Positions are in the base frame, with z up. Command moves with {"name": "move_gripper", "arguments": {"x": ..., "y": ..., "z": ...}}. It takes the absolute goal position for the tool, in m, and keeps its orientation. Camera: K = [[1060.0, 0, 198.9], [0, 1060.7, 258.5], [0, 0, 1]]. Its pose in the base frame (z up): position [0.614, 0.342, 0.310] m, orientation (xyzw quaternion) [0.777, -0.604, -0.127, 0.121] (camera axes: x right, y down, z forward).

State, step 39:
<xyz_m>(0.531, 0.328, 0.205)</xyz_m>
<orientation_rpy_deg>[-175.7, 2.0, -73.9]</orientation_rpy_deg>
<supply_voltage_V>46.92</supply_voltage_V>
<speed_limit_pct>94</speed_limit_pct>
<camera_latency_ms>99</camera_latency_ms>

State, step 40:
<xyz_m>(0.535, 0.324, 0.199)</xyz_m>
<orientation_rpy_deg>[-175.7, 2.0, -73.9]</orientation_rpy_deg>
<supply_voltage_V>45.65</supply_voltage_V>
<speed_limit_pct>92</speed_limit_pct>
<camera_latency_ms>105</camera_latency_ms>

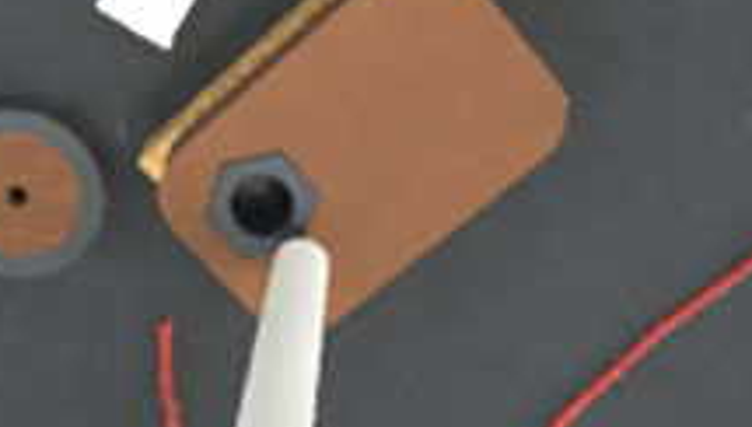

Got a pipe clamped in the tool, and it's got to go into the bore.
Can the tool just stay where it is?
{"name": "move_gripper", "arguments": {"x": 0.535, "y": 0.324, "z": 0.199}}
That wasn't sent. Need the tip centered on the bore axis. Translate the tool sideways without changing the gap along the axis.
{"name": "move_gripper", "arguments": {"x": 0.542, "y": 0.334, "z": 0.199}}
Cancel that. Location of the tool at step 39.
(0.531, 0.328, 0.205)
